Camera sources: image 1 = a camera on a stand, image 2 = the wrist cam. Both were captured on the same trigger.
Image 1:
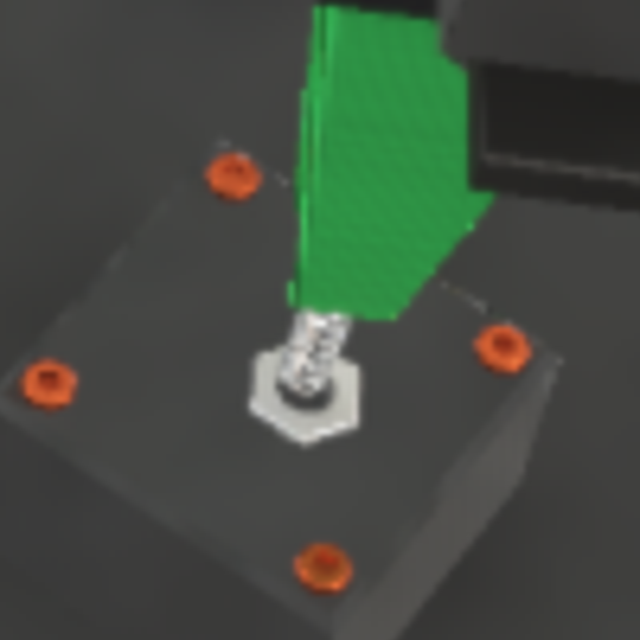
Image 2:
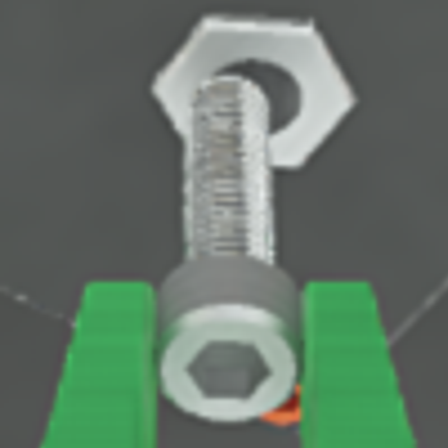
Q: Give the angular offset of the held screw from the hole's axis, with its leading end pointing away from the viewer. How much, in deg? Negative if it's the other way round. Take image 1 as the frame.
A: 1

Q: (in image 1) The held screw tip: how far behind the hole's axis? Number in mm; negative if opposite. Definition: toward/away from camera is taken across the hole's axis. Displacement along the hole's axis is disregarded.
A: 1.7

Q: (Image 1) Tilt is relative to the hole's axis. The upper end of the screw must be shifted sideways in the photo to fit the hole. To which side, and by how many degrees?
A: Left, 4°

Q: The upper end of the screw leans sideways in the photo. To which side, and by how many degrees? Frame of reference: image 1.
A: Right, 4°
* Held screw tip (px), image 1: (302, 372)
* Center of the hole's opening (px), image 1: (306, 387)
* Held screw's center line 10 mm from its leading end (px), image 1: (320, 328)
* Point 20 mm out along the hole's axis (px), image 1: (331, 293)
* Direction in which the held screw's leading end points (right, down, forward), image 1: [-0.15, 0.60, 0.78]
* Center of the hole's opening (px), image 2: (253, 99)
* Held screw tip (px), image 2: (227, 108)
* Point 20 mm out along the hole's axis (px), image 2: (248, 287)
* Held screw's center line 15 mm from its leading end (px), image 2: (228, 232)
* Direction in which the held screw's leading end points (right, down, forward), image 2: [0.03, -0.58, 0.81]
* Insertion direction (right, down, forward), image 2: [0.06, -0.64, 0.77]
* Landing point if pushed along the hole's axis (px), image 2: (228, 105)
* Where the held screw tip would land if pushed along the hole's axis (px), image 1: (301, 374)
